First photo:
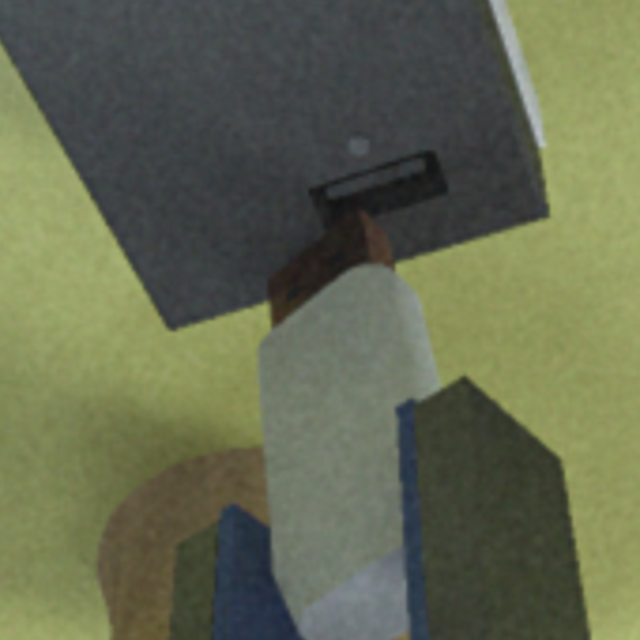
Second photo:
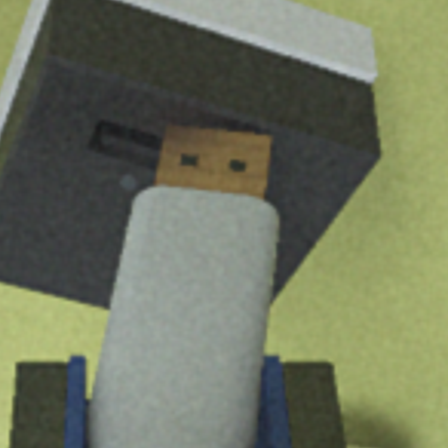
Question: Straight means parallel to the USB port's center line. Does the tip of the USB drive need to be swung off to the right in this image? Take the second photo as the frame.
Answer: No.
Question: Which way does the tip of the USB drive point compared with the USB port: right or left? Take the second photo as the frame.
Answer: Right
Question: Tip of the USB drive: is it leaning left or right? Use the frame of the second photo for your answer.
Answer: Right.
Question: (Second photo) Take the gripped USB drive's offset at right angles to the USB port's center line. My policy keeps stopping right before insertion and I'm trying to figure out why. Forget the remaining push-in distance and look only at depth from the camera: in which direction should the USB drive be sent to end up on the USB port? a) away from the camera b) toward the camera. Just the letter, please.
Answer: a
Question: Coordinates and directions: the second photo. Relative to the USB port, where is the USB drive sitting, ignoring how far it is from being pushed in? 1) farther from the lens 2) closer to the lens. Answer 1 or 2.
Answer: 2
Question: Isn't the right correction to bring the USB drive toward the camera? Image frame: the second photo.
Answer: No
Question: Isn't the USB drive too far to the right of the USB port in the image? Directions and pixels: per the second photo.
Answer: Yes
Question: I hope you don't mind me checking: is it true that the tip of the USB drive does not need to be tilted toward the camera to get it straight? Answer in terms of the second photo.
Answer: No
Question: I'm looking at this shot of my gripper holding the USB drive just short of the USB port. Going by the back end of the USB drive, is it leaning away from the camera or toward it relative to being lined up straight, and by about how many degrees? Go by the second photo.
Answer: Toward the camera, 3°
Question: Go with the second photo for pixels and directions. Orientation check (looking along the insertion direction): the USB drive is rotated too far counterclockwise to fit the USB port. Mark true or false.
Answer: True
